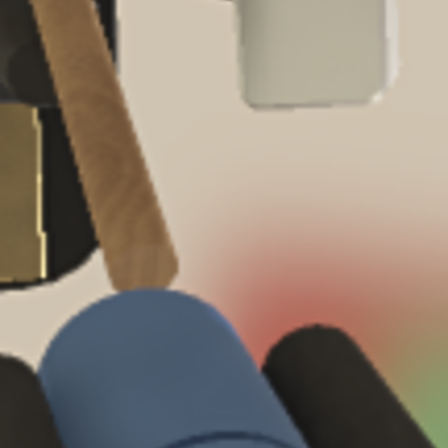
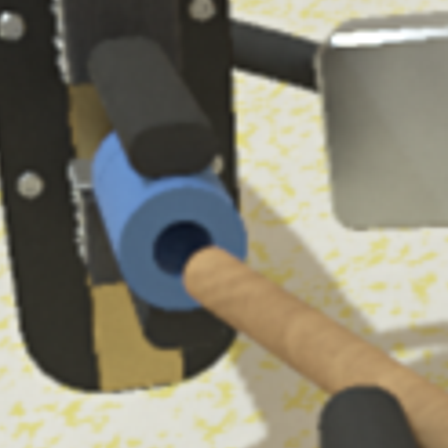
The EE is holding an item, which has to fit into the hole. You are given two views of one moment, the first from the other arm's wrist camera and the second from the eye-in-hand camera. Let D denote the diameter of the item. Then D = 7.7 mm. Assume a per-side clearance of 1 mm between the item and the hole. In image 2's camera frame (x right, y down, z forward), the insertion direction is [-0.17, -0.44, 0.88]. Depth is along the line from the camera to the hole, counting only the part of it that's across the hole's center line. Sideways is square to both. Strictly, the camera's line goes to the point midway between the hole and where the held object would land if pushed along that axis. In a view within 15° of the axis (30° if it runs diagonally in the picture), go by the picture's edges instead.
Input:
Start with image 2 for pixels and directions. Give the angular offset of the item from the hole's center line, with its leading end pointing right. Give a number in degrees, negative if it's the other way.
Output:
-17
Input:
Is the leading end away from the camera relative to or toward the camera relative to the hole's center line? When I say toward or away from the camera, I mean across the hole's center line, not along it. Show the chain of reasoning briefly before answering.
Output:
Image 2: leading end at (209, 274), hole at (183, 249)
Image 1: leading end at (143, 271), hole at (140, 383)
Let g be the gap along the axis, d the offset away from image 2's camera, and s the offset to the right in image 2
s ≈ 1.8 mm
In image 2 it looks 4.6 mm out along the axis: 0.4 g + 0.92 d - 0.01 s = 4.6
In image 1 it looks 5.5 mm across the axis (right is positive): -0.75 d + 0.66 s = 5.5
Solving: g = 24.8 mm, d = -5.7 mm
So: Toward
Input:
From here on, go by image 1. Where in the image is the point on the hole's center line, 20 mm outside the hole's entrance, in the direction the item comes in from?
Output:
(98, 293)
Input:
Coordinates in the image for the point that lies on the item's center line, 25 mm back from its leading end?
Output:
(101, 132)
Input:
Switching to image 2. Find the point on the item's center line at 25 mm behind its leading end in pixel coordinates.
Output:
(306, 340)
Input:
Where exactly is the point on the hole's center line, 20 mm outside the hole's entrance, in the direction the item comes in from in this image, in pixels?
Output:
(207, 300)
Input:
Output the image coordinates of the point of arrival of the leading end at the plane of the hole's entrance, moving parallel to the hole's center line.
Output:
(179, 213)
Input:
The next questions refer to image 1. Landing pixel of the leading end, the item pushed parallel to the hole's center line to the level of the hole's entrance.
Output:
(202, 380)
